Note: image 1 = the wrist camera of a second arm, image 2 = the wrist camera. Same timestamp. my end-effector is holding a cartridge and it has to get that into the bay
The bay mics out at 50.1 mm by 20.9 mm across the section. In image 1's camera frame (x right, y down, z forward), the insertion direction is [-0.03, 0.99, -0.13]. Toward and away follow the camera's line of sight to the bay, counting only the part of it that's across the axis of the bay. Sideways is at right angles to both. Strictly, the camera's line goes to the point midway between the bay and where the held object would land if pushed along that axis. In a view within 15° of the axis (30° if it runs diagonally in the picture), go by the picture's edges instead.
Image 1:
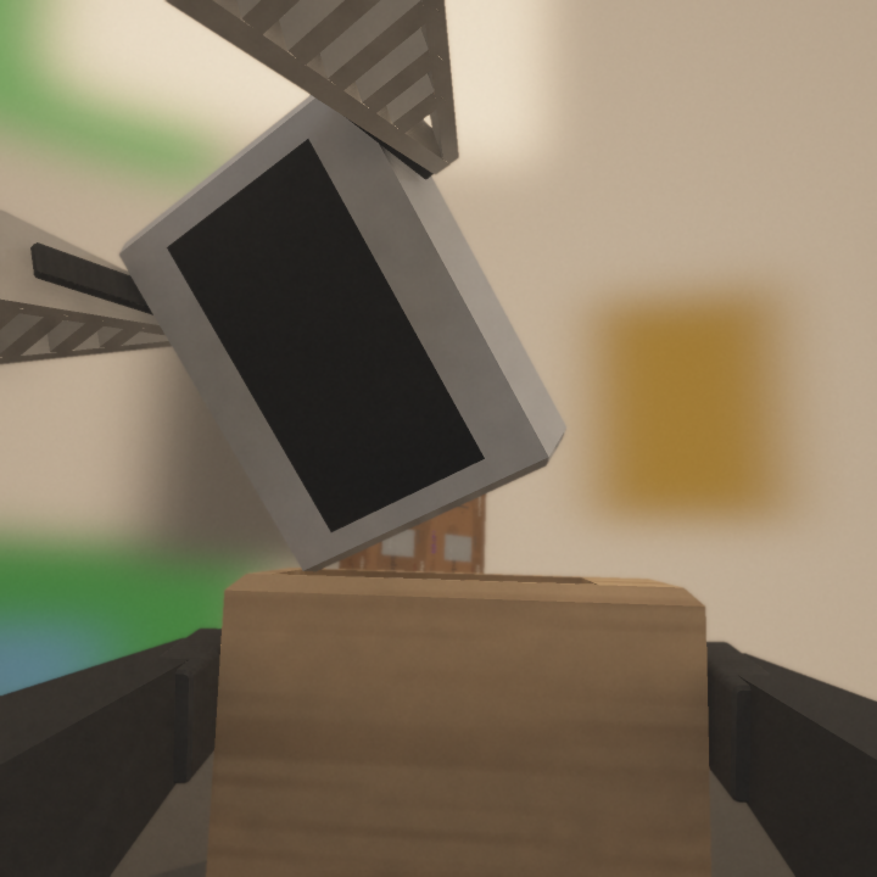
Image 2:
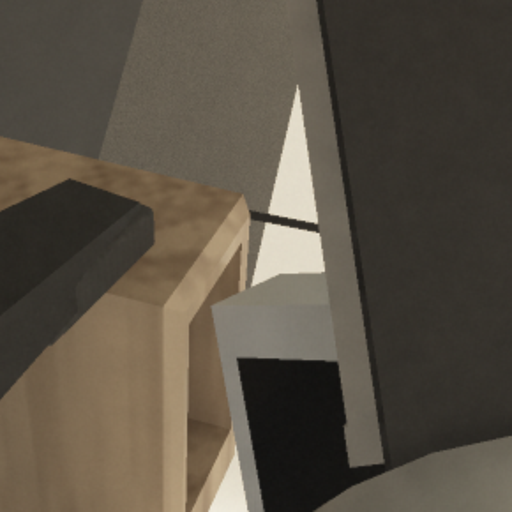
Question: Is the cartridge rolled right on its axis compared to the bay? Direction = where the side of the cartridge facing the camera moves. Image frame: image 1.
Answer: No
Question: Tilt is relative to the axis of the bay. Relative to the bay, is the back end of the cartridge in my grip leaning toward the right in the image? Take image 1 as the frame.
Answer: No
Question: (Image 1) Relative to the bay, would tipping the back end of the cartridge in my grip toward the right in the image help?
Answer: Yes
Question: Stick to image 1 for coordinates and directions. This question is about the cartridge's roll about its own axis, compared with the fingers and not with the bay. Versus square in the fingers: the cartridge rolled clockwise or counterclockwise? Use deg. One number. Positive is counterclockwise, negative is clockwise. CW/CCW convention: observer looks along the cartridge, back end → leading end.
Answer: 3
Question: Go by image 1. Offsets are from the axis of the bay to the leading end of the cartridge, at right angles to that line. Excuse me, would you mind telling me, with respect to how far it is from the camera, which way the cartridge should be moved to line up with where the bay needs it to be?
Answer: Farther from the camera
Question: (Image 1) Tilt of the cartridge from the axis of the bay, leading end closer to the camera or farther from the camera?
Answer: Farther
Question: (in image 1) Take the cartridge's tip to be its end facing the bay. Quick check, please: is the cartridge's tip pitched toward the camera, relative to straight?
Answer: No
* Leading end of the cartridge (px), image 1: (437, 506)
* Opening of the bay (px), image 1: (436, 575)
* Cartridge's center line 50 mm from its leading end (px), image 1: (284, 233)
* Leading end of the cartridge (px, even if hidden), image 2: (264, 418)
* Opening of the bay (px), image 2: (213, 384)
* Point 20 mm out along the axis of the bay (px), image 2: (318, 411)
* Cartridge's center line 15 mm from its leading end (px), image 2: (332, 424)
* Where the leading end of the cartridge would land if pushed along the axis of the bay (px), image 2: (203, 402)
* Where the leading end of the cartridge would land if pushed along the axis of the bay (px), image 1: (435, 577)
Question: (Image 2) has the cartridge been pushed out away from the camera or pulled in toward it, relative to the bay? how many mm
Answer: pulled in toward the camera, 2.3 mm
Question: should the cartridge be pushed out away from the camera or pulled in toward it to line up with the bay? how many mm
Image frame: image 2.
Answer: pushed out away from the camera, 2.3 mm
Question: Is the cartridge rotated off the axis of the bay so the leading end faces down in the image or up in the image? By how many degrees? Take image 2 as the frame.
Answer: Down, 7°
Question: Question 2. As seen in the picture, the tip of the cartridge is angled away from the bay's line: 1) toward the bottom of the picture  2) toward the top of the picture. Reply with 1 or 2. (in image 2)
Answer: 1
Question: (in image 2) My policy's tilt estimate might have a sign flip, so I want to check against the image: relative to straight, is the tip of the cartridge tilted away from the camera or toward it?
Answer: The tip is tilted away from the camera.
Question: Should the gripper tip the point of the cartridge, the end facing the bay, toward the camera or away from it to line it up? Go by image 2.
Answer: Toward the camera
